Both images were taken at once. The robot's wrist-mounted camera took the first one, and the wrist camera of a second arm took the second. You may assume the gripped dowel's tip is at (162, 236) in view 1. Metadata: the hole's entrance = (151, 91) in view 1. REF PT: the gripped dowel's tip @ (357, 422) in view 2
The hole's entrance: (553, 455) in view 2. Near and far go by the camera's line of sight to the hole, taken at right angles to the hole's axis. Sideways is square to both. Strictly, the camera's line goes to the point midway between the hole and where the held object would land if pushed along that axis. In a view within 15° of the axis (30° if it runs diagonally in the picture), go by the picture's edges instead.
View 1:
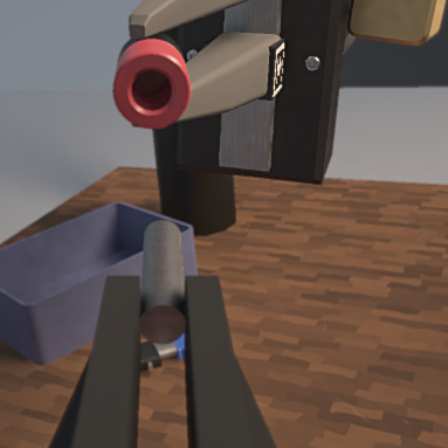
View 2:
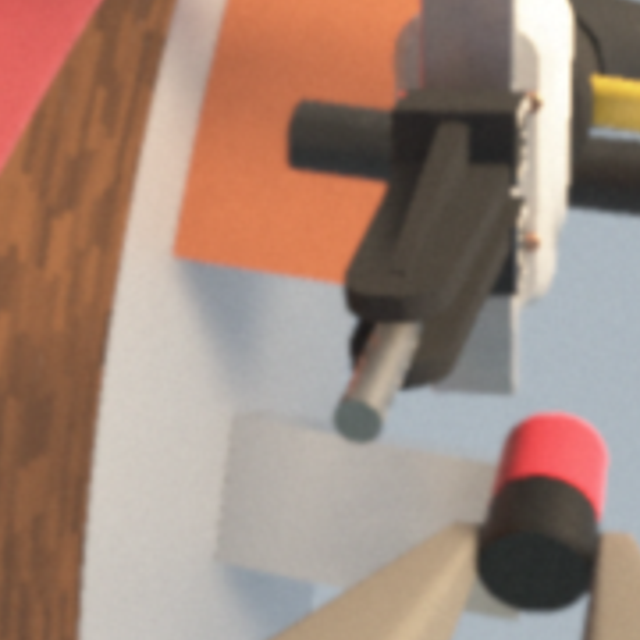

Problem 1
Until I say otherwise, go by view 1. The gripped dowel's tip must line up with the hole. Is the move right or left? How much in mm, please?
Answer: Left, 1 mm

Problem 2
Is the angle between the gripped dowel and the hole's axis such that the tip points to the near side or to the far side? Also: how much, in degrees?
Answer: Near side, 1°

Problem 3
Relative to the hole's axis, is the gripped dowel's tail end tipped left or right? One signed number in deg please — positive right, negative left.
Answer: -1

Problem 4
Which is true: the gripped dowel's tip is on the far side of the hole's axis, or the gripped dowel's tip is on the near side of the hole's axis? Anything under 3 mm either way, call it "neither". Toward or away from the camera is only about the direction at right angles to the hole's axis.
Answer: Far side

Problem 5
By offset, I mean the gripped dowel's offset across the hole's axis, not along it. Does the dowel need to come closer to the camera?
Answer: Yes.
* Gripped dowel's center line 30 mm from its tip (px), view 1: (162, 324)
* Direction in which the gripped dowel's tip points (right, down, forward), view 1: [0.00, -0.43, 0.90]
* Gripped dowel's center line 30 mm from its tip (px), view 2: (401, 324)
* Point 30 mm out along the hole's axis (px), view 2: (572, 347)
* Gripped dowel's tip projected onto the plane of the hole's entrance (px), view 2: (353, 431)
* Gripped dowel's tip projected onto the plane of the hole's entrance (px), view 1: (162, 231)

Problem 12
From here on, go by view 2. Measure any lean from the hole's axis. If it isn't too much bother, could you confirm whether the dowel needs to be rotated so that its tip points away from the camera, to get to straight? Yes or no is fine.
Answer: Yes

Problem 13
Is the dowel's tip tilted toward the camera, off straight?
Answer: Yes.
